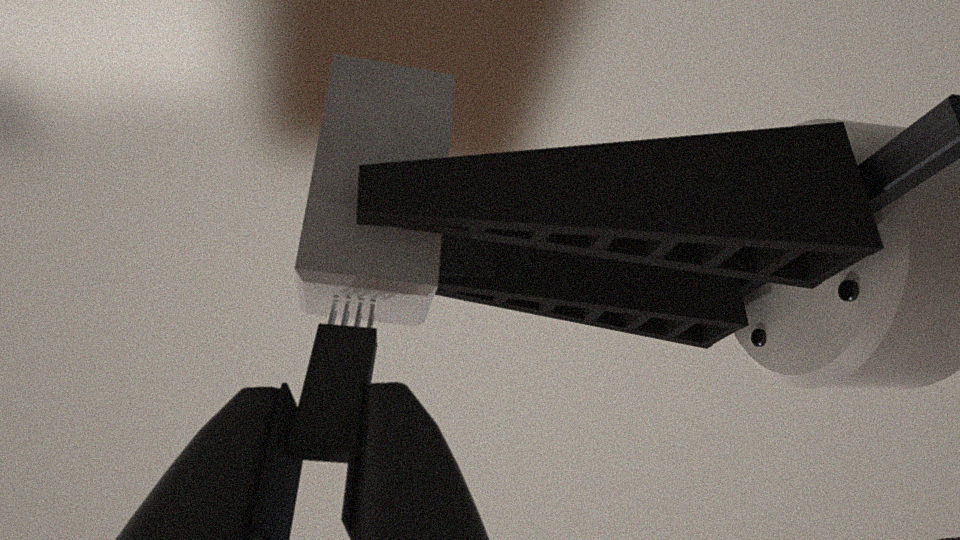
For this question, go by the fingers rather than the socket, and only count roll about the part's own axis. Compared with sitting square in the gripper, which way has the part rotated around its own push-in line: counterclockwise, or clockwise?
It has rotated clockwise, by 7 degrees.

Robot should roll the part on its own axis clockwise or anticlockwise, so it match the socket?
clockwise

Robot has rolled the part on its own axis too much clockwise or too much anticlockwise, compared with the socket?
anticlockwise

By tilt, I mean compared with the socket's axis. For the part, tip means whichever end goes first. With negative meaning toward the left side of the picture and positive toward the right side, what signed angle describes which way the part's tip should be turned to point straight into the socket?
-3°

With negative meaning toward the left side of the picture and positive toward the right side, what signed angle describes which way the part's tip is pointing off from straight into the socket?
+3°

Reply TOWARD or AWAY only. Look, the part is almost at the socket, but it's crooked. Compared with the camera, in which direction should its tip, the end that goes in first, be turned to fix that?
TOWARD

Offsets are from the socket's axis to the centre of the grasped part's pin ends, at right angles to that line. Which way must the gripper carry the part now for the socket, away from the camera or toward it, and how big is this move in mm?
Away from the camera, 2.1 mm.

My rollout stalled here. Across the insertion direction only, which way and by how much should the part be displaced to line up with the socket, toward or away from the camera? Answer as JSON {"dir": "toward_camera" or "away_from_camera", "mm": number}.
{"dir": "away_from_camera", "mm": 2.1}

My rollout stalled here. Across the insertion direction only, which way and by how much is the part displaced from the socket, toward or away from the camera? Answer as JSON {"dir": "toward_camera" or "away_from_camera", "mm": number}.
{"dir": "toward_camera", "mm": 2.1}
